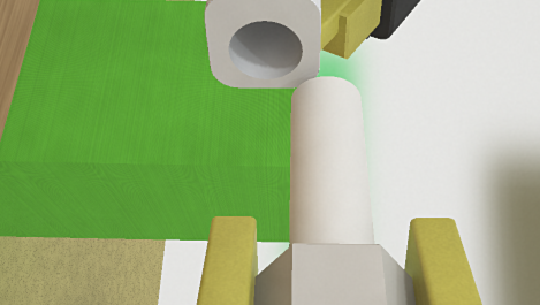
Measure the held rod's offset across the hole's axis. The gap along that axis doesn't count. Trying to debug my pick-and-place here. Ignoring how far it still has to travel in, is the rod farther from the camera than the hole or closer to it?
Farther
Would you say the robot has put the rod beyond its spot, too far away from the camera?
Yes
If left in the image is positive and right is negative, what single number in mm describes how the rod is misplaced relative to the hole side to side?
-19 mm
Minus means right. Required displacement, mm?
19 mm
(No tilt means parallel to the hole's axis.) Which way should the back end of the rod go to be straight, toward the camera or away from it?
Toward the camera, by 5°.
